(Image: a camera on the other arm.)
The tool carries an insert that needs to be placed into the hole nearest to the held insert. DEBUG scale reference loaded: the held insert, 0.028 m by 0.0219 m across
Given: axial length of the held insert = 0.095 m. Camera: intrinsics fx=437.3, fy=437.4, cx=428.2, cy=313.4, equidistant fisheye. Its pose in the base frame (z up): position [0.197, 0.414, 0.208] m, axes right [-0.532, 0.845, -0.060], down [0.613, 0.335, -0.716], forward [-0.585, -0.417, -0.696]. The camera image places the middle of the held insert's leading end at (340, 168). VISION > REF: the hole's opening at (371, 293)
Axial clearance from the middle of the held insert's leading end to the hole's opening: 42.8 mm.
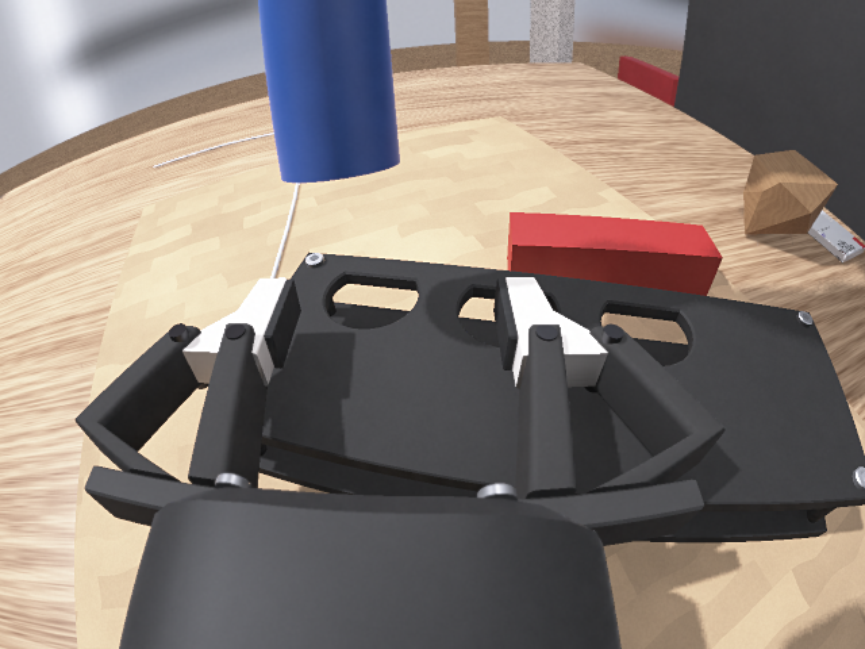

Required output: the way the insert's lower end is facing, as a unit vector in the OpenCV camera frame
[0.07, 0.86, 0.50]

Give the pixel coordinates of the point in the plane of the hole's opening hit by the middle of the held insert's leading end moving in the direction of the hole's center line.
(367, 303)

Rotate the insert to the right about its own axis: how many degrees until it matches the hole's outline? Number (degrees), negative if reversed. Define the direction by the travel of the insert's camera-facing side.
10.6

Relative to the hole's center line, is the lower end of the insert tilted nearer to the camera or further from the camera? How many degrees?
14.0 degrees nearer

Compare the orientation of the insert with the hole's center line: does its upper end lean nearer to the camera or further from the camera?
Further

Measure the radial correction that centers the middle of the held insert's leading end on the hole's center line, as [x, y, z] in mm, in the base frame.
[-4.1, -1.7, 0.0]

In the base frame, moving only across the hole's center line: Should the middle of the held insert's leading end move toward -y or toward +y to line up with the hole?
-y

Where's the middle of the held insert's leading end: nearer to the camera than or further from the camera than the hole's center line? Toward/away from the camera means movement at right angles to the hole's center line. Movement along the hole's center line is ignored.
Nearer

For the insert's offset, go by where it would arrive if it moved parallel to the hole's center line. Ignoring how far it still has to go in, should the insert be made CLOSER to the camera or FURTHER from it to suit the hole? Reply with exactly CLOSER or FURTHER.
FURTHER

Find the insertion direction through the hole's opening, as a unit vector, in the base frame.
[0.00, 0.00, -1.00]

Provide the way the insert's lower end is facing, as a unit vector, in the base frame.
[0.20, 0.14, -0.97]

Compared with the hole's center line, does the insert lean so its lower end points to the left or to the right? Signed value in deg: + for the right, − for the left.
-2.6

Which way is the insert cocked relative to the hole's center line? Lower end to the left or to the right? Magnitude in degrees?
2.6 degrees left
